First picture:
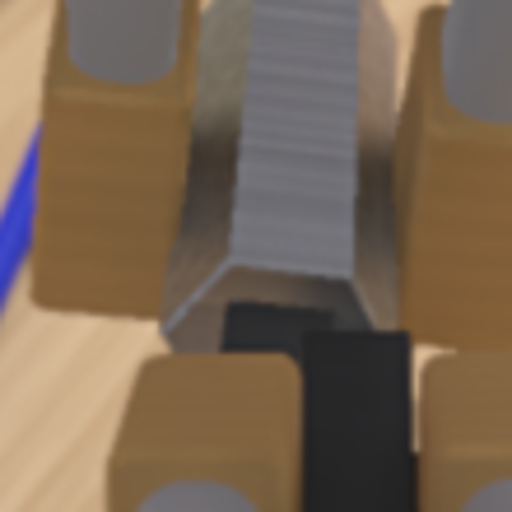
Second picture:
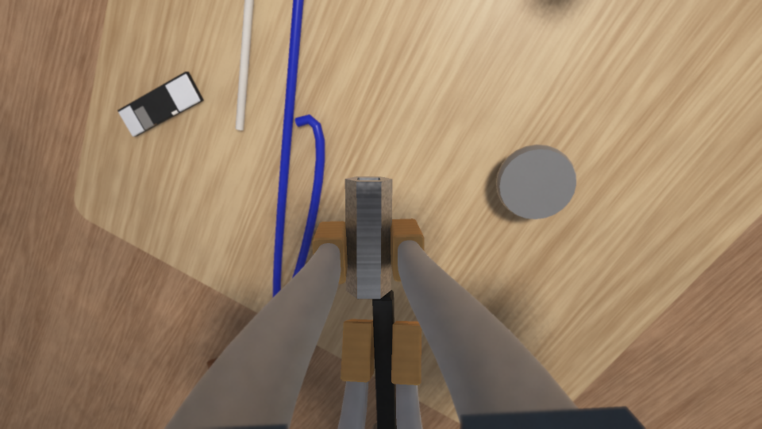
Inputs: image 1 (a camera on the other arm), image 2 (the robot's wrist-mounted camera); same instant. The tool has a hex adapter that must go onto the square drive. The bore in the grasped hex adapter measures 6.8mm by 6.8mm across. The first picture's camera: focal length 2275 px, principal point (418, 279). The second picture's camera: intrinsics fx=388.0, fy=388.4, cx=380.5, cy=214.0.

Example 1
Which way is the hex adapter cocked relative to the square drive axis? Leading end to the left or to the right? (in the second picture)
Left
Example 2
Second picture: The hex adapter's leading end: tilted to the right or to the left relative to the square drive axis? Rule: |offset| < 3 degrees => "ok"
ok
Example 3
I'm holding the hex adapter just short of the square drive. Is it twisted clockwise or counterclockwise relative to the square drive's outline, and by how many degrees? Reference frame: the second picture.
Counterclockwise, 8 degrees.
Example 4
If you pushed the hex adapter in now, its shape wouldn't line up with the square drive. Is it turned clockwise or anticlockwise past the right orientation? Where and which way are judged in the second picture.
It's turned anticlockwise past it.
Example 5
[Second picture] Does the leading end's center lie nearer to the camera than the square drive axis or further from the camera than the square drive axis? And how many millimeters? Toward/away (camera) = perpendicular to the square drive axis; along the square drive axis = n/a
Further, 0.4 mm
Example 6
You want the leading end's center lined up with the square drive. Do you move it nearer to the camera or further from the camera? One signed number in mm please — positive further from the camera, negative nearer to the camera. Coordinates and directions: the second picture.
-0.4
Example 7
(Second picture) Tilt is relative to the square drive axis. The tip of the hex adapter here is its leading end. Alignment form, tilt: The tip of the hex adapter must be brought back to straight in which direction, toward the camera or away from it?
The tip must be brought back 5° away from the camera.
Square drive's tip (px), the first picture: (356, 360)
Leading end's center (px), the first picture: (278, 349)
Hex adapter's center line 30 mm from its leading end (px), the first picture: (297, 69)
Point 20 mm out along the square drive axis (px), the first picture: (353, 140)
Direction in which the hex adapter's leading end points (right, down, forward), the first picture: [0.01, 0.62, -0.79]
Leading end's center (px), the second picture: (368, 291)
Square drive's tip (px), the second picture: (383, 293)
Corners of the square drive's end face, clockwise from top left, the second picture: (375, 289), (392, 289), (390, 297), (373, 297)
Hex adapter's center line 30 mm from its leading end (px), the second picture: (368, 197)
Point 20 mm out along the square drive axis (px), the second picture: (381, 233)
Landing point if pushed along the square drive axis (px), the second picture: (368, 293)
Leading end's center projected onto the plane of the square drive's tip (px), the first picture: (278, 358)
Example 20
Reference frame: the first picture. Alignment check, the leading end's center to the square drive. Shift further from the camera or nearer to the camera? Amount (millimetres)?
Further, 0.1 mm
